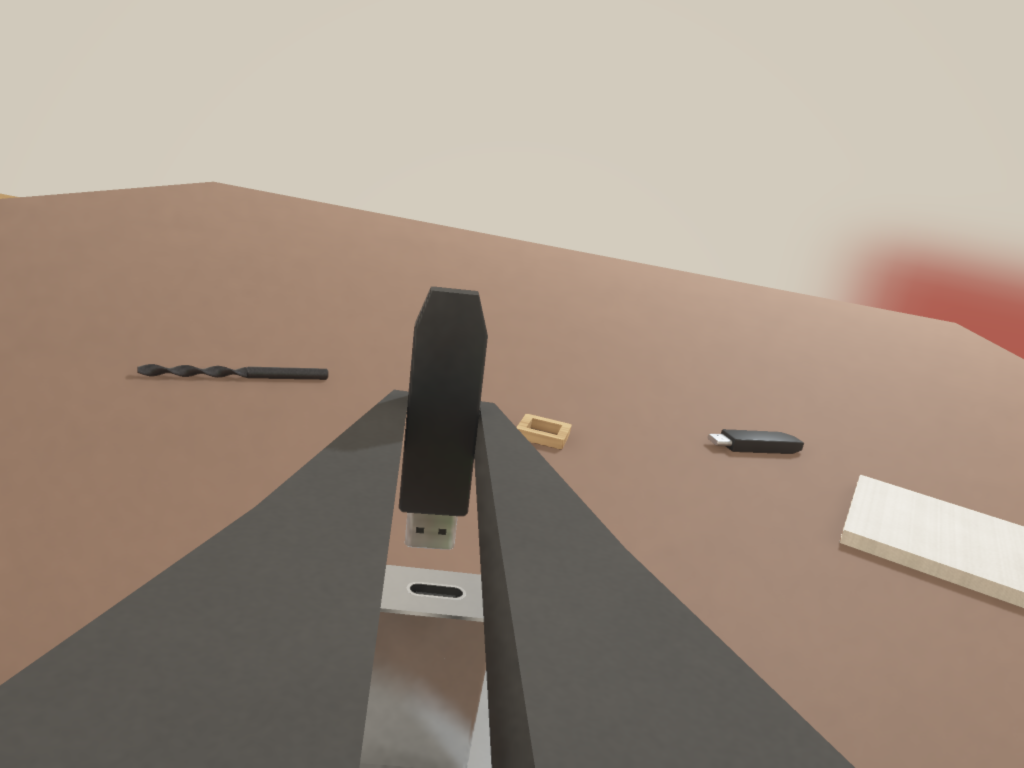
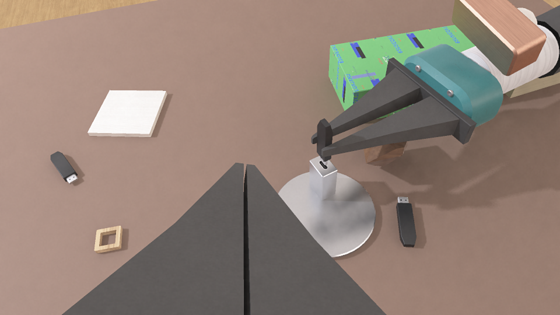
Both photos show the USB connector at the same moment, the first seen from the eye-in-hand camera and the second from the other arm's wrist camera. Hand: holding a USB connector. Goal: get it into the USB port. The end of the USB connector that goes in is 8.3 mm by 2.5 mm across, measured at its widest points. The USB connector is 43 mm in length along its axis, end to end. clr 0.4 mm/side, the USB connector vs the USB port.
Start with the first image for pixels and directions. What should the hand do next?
Tilt the USB connector's top 2.9° to the right and 2.1° nearer to the camera, pivoting on its tip. Shift the USB connector 2.3 mm to the right and 1.4 mm nearer to the camera. Then guide it straight in.

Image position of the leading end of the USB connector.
(429, 545)

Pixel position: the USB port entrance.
(436, 590)

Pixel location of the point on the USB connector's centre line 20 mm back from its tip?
(440, 433)

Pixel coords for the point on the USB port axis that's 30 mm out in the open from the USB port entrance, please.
(463, 426)

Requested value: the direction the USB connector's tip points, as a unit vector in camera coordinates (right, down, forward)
[-0.12, 0.96, 0.27]

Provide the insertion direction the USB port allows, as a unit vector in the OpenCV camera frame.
[-0.17, 0.94, 0.30]

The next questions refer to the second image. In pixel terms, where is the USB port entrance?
(323, 164)

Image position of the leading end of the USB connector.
(323, 161)

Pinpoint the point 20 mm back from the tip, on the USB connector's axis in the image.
(324, 144)

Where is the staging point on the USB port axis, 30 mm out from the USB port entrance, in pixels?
(324, 138)

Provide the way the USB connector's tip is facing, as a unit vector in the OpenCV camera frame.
[0.06, 0.60, 0.80]

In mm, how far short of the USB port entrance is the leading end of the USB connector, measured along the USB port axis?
7.5 mm

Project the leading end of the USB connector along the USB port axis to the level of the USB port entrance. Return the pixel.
(323, 167)

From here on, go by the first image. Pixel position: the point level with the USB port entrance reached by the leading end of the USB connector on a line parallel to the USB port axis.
(423, 584)
